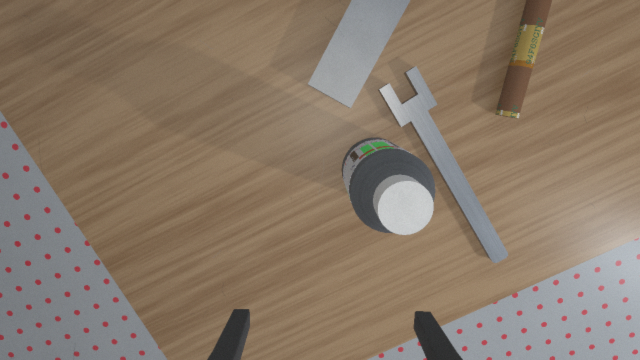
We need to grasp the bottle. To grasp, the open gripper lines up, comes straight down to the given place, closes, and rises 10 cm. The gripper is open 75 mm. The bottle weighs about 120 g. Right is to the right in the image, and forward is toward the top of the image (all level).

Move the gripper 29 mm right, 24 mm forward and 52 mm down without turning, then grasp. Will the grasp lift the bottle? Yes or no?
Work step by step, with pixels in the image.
Open fingertips: [314, 230] and [443, 232]
Their height above the table: 81 mm
Way in: clear.
The fingers overlap it by 4 mm from their tips.
They meet a corner or a slope.
That's too steep for friction to hold.
Answer: No

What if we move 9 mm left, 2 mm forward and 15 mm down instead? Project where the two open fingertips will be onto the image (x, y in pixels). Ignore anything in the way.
[235, 298] and [387, 300]

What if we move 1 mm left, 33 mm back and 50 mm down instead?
[263, 322] and [388, 323]
